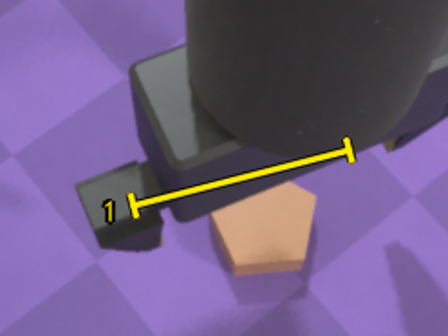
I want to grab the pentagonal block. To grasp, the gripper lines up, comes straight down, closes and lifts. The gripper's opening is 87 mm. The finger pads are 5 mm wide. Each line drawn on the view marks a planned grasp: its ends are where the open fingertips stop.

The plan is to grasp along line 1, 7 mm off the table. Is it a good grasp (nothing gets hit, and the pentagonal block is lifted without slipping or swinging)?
No.
